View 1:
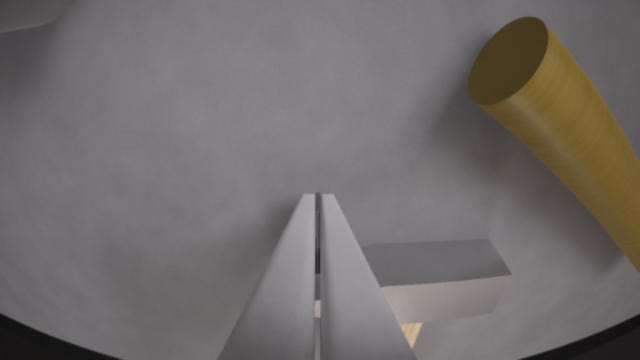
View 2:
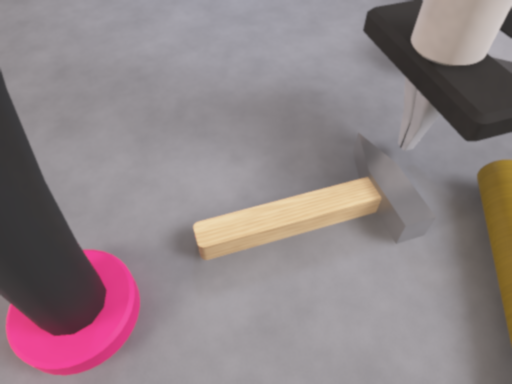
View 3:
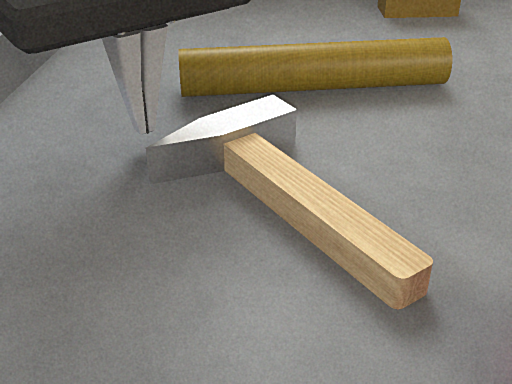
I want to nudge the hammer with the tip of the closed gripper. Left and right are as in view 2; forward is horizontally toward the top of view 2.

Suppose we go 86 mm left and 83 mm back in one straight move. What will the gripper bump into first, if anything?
The hammer
